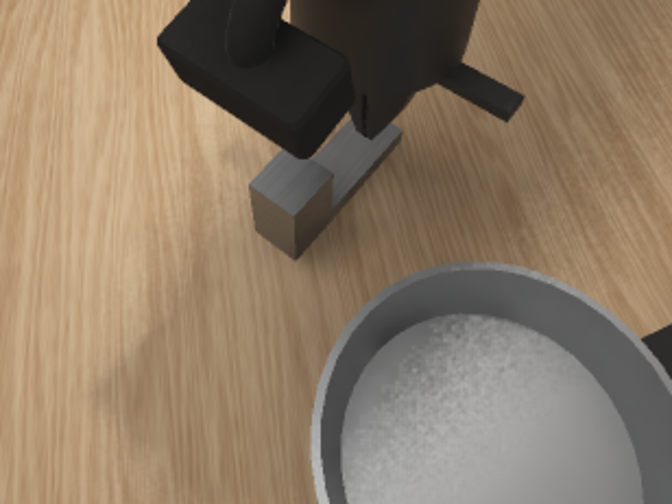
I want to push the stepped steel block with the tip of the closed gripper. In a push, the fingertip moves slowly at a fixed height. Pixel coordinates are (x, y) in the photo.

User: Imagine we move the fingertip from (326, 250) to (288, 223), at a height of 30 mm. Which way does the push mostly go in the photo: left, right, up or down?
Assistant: left

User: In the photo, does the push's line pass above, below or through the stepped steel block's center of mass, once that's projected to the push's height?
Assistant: Below it

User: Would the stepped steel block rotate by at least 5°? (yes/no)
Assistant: yes
